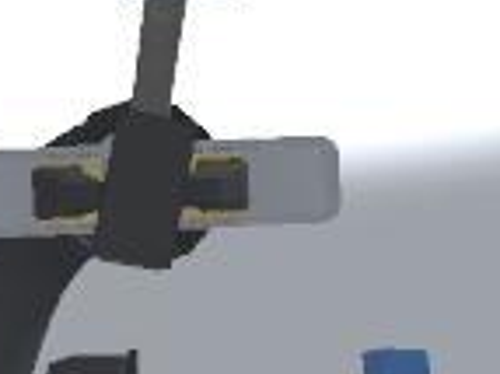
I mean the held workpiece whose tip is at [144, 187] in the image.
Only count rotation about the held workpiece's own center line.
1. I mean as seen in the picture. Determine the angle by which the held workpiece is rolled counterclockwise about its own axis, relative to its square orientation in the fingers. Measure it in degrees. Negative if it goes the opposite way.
-14
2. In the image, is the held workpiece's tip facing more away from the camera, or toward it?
Toward
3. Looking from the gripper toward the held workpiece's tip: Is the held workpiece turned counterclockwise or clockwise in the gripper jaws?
Counterclockwise
